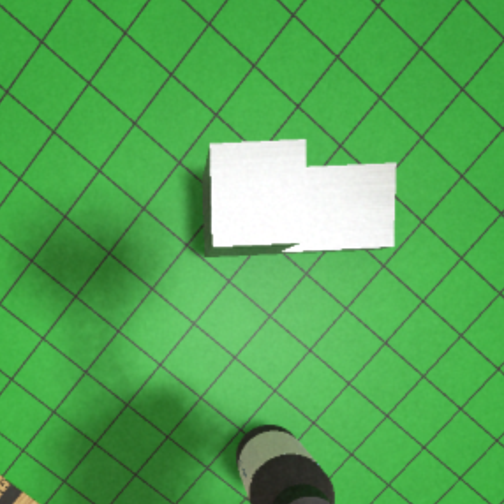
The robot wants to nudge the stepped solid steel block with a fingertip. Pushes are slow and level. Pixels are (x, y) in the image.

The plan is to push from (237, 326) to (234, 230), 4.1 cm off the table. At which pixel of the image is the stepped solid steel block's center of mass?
(273, 208)

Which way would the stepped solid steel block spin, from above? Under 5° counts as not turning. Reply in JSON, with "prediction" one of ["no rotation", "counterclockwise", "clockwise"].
{"prediction": "clockwise"}
